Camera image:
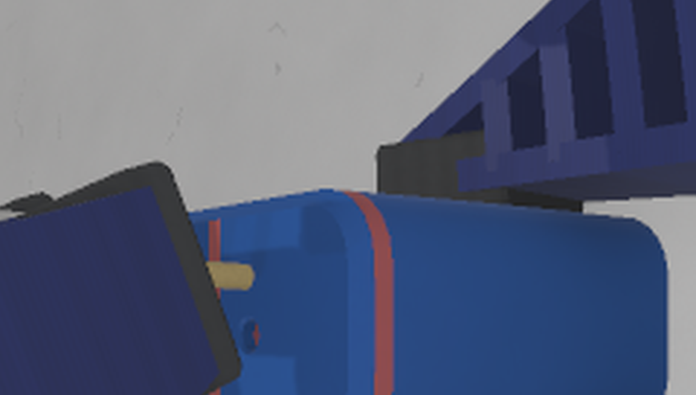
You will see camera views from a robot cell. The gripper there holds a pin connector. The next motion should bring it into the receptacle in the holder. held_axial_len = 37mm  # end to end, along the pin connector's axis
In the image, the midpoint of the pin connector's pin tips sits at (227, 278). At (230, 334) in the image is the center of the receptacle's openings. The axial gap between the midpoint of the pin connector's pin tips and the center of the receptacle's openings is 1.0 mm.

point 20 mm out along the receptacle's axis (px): (9, 335)

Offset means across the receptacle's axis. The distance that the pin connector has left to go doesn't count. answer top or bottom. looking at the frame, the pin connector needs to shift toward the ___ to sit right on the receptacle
bottom

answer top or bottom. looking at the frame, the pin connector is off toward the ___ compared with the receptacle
top
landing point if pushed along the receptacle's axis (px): (237, 278)

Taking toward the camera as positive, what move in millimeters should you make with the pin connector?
-1 mm
